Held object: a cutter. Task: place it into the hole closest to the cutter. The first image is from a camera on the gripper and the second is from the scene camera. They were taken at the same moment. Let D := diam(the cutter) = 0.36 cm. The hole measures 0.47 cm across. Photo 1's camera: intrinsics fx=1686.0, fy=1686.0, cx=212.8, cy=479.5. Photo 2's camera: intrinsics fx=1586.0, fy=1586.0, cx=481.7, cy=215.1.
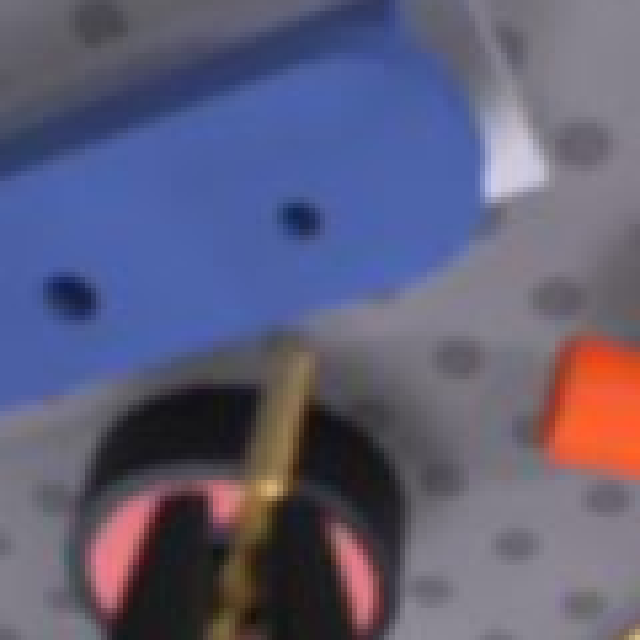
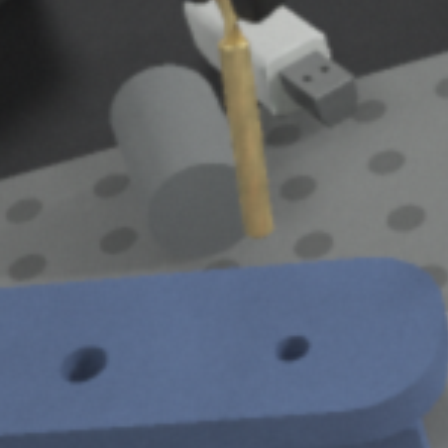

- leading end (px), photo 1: [291, 360]
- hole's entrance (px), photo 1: [299, 220]
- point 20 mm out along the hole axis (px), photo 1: [275, 342]
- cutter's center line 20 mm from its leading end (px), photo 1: [267, 467]
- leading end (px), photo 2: [259, 232]
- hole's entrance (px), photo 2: [292, 348]
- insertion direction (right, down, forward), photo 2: [0.16, 0.74, 0.65]
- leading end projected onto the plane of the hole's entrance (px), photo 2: [300, 355]
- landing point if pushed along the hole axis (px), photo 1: [316, 226]
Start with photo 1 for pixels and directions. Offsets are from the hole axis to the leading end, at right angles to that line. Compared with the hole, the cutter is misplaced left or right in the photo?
Right
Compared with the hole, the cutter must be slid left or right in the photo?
Left
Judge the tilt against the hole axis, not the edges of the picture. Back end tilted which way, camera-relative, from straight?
Toward the camera.
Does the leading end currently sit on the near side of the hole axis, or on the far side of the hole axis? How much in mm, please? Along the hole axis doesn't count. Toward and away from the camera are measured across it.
0 mm
